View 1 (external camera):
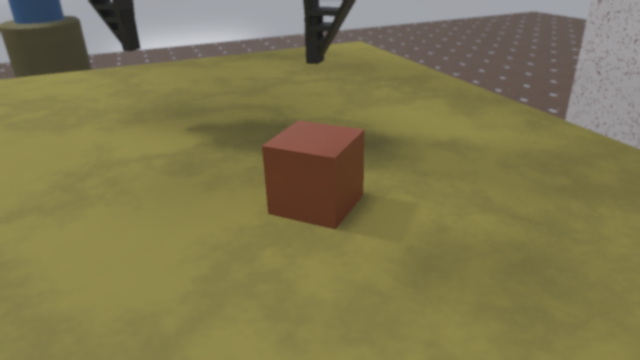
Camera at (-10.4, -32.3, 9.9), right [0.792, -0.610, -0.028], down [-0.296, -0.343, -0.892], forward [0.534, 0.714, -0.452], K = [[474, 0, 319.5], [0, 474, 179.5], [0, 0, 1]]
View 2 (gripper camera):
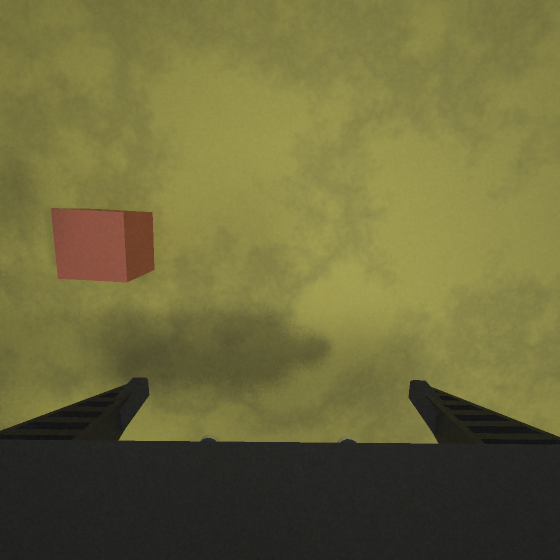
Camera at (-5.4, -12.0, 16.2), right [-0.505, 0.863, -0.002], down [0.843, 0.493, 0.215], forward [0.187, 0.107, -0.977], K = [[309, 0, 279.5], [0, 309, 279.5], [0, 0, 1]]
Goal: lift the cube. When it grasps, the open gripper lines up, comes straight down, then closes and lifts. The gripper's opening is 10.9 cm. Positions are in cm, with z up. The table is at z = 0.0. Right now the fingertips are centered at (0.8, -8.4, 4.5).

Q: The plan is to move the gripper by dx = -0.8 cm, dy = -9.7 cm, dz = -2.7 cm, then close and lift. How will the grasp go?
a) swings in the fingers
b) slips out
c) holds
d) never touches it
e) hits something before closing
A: c
